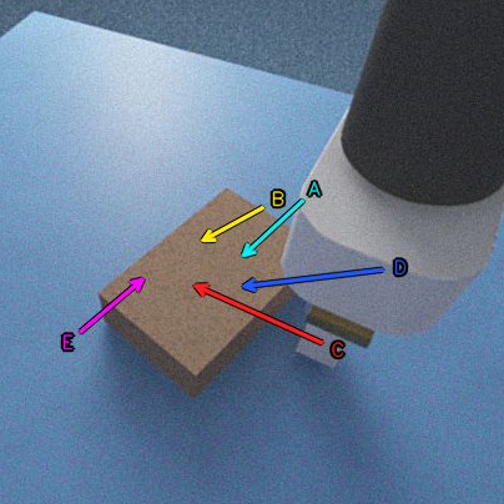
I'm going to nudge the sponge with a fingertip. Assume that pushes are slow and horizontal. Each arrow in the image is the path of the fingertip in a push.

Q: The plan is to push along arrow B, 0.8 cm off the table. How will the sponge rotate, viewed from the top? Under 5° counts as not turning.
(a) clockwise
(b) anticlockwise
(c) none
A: b
